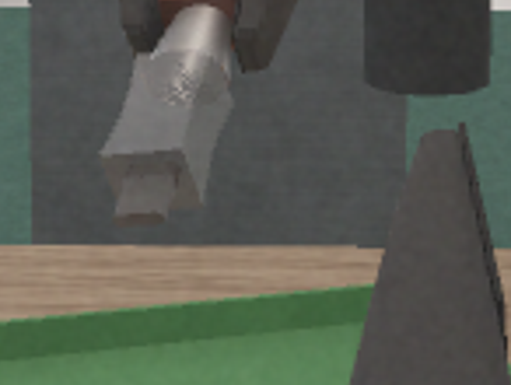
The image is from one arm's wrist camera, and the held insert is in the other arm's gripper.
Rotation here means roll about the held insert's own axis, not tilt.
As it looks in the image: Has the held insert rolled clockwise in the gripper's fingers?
no
